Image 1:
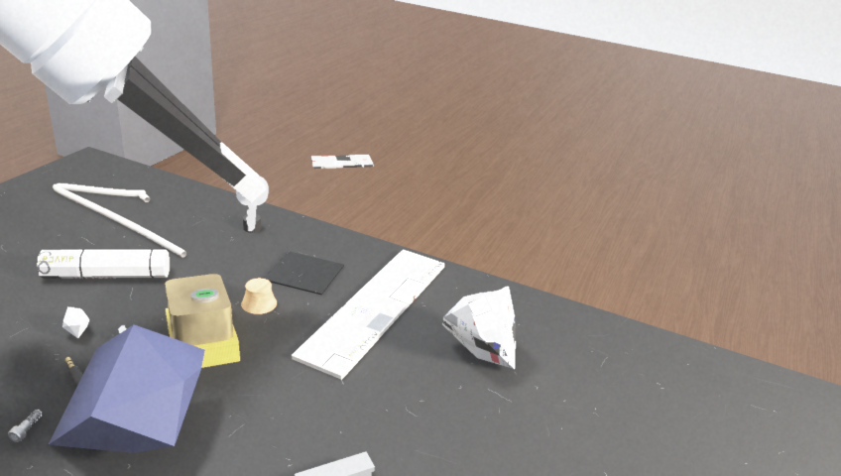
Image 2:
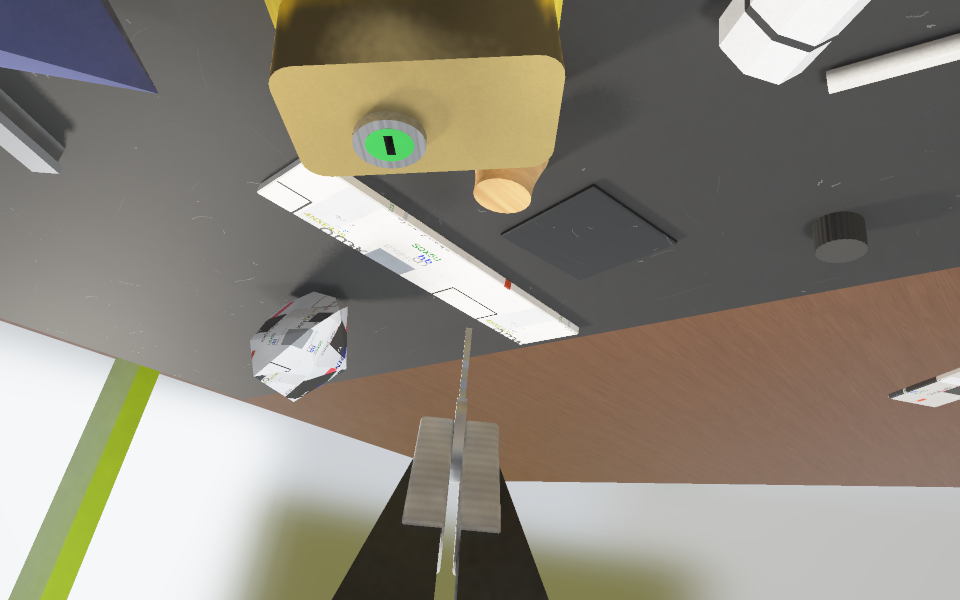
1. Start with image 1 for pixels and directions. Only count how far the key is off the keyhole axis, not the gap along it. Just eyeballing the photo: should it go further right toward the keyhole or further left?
It should go further left.
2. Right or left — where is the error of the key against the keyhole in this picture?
Right
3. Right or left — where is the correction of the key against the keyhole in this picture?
Left
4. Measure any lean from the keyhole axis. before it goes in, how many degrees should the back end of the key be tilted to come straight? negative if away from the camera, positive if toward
-8°
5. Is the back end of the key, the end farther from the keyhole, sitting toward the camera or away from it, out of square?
Toward the camera
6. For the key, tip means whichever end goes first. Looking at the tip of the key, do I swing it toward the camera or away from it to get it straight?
Toward
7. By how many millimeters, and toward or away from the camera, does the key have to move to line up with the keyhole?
22.3 mm toward the camera.
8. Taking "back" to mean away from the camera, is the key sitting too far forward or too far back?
too far back
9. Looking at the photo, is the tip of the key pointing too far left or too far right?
It's pointing too far left.
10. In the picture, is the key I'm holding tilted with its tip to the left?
Yes
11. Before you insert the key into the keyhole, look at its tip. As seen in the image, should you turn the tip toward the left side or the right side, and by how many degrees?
The right side, 7 degrees
